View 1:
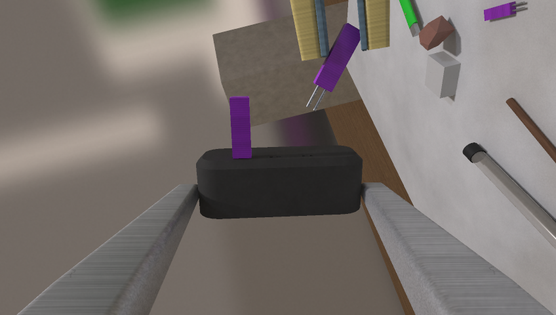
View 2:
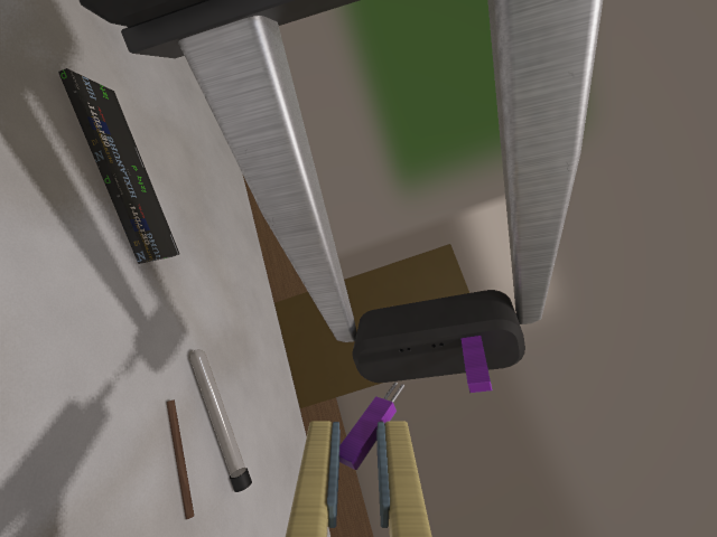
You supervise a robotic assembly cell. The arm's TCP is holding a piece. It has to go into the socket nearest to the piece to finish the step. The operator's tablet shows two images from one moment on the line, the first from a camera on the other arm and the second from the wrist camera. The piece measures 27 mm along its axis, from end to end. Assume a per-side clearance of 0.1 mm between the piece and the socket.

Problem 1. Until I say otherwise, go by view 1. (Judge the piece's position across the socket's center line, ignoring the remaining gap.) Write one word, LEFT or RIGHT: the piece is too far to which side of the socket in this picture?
RIGHT
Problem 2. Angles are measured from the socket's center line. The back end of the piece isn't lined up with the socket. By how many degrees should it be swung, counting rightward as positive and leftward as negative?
-28°
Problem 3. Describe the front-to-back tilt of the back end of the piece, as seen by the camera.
Leaning away from the camera
